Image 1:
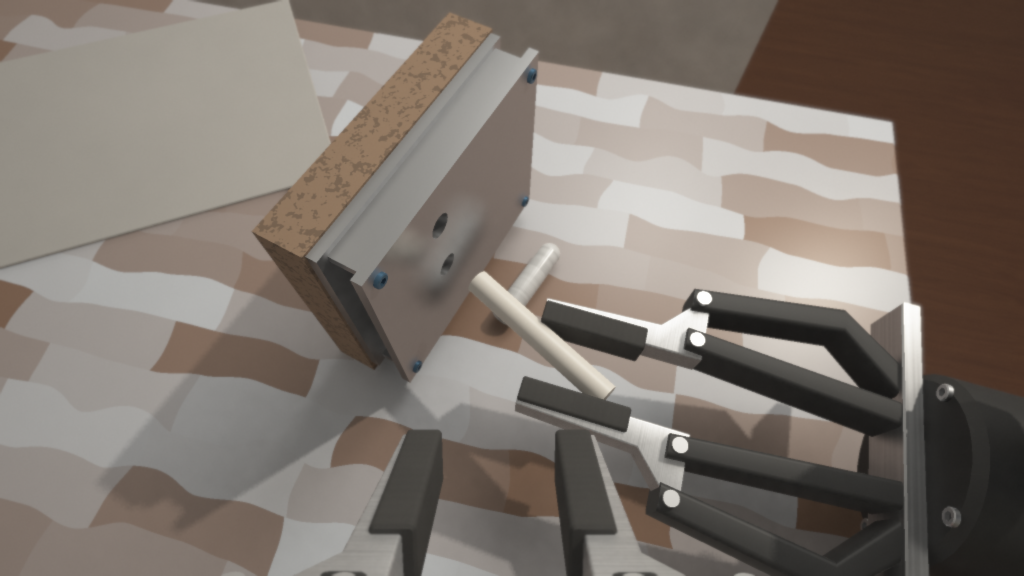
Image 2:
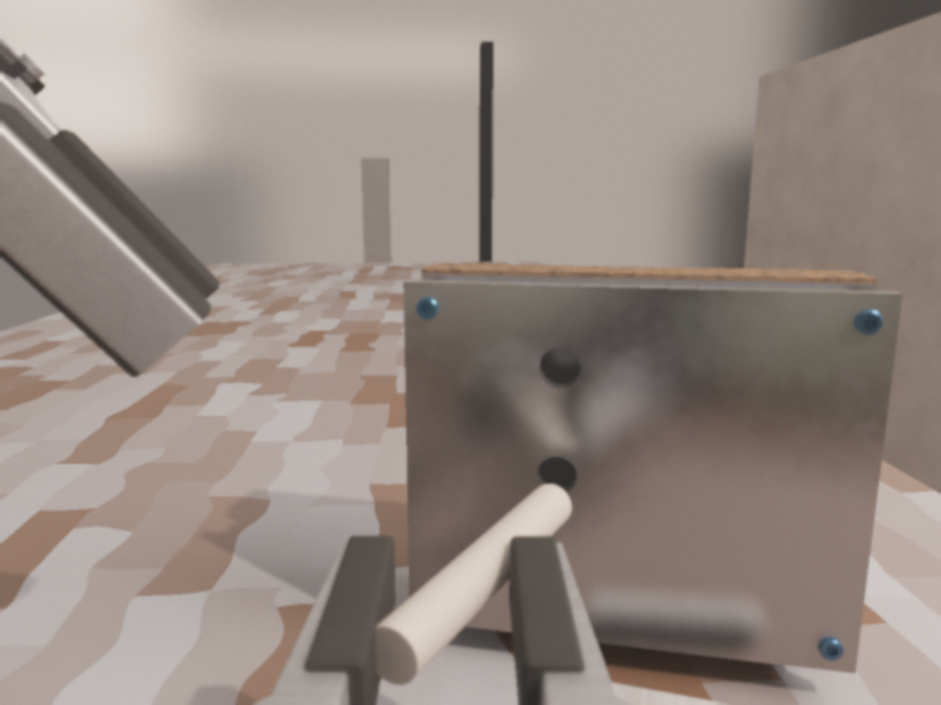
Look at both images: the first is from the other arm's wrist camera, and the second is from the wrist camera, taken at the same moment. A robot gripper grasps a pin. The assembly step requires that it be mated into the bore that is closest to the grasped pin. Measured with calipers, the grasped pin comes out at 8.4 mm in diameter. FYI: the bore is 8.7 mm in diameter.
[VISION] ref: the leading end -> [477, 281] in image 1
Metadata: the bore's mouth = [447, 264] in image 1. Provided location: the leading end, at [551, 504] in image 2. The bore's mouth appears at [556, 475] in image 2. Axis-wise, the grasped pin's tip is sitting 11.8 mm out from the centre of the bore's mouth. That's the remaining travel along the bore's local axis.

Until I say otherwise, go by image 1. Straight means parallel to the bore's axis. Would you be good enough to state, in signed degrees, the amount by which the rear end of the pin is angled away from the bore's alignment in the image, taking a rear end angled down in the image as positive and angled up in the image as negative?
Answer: +14°

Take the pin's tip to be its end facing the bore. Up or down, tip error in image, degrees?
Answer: Up 14°

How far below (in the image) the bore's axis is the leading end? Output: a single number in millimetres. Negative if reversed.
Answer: 1

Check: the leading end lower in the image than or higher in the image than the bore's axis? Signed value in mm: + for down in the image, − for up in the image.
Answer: 1

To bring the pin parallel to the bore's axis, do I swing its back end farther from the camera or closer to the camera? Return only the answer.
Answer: Farther

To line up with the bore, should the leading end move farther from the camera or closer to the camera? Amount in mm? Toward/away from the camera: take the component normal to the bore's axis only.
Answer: 1 mm closer
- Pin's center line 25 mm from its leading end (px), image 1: [530, 328]
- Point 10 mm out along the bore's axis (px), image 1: [472, 277]
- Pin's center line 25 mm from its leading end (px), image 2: [497, 555]
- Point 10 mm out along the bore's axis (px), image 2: [552, 493]
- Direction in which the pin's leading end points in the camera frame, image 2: [0.47, -0.17, 0.87]
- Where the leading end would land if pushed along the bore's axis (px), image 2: [556, 482]
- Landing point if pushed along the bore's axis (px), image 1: [447, 266]

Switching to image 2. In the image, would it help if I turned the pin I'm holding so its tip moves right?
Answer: No

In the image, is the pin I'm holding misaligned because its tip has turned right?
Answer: Yes
